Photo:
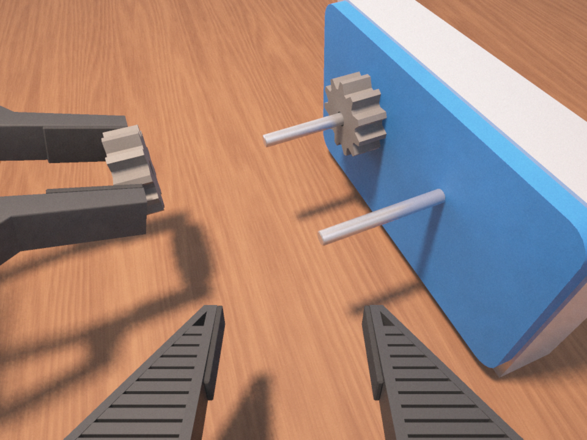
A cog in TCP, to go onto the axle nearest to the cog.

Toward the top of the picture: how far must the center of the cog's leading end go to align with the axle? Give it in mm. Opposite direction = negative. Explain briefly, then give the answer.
Leading end at (151, 168), axle at (264, 141)
Gap along the axis ≈ 52.2 mm
Pushed straight on, it lands at (263, 135)
Its miss has a component of 5.7 px toward the top of the picture
Scale that way ≈ 2.18 px/mm
Offset = 5.7 / 2.18 = 2.6 mm
Final answer: -2.6
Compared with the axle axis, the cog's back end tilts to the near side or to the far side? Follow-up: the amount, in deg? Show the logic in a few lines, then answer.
If it were straight, the cog would be seen about 93° from end-on
It's seen about 94° from end-on
Its back end leans 94 - 93 = 1° to the far side, so its leading end points to the near side
Final answer: 1 deg to the far side
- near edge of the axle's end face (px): (265, 141)
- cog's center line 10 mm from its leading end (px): (128, 174)
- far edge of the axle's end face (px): (263, 141)
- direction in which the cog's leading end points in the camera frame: [0.94, -0.28, 0.21]
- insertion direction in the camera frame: [0.92, -0.32, 0.21]
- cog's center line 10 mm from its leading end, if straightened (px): (128, 175)
